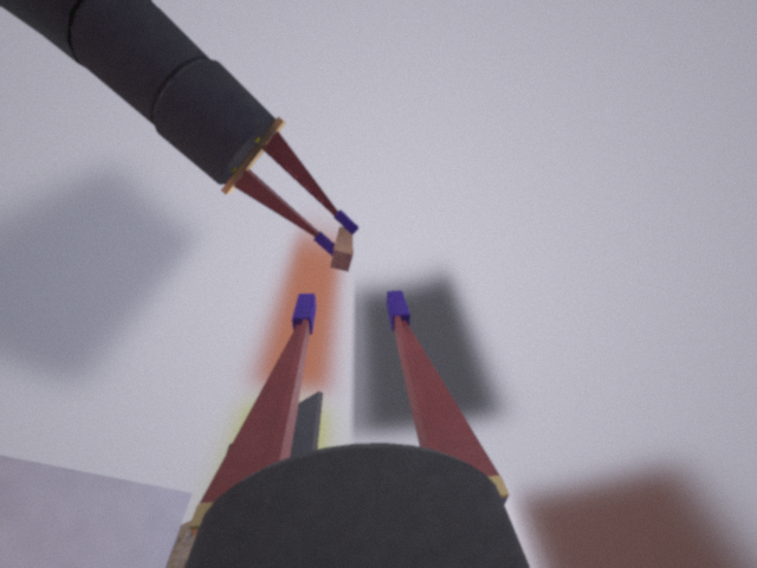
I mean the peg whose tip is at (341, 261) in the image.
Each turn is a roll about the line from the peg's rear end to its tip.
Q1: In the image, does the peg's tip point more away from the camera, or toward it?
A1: Toward

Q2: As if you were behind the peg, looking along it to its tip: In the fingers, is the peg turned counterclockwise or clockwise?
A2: Clockwise
